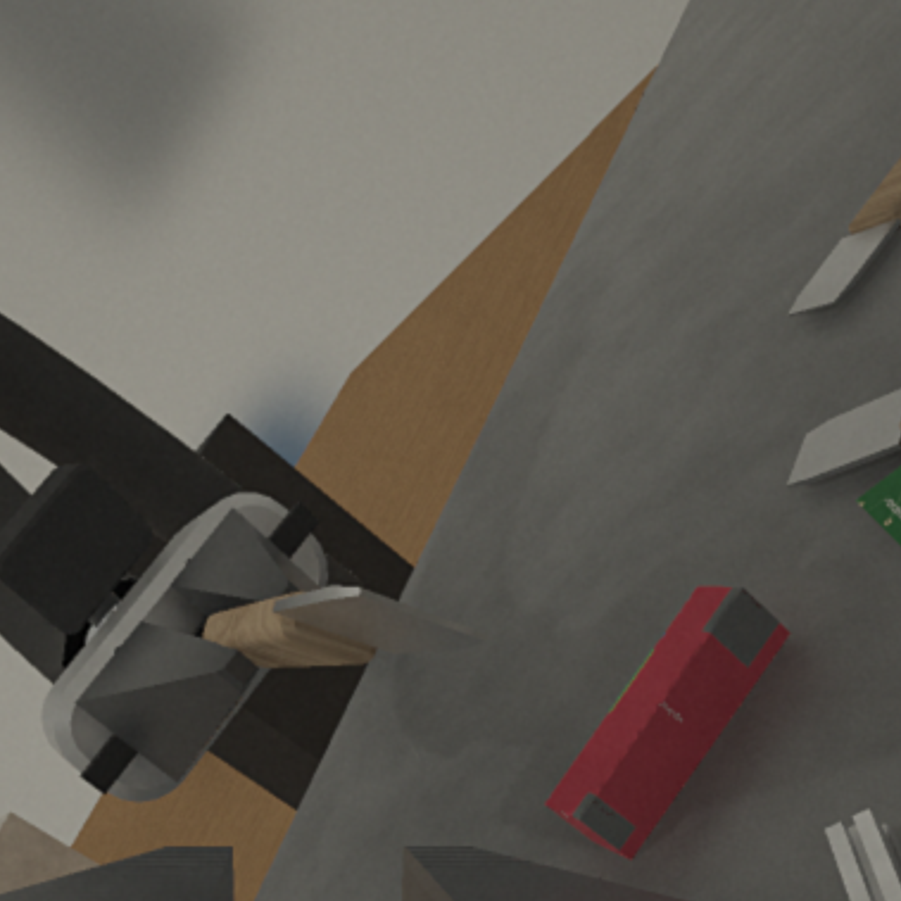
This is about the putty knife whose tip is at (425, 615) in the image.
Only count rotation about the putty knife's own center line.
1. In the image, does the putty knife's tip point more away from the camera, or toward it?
toward

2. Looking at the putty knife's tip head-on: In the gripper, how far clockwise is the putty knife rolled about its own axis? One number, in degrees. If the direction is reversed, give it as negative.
-22.6
